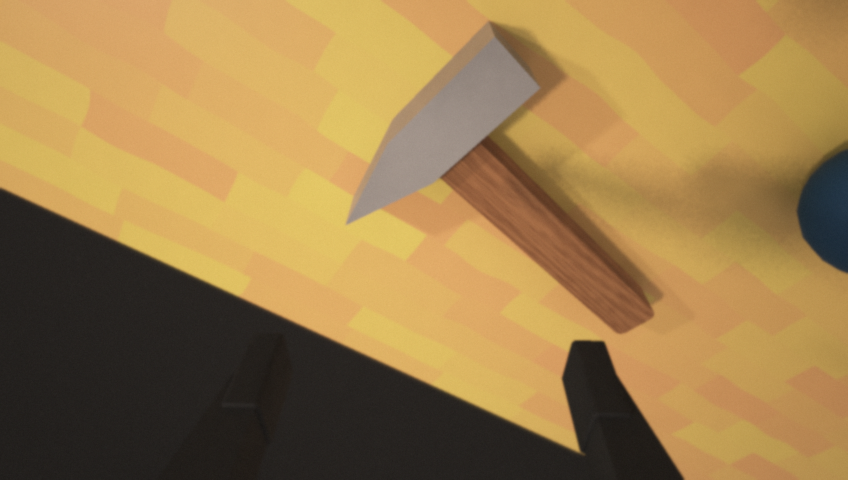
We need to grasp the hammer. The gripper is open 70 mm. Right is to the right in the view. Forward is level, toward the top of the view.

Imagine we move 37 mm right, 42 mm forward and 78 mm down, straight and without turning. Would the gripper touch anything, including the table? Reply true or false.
false
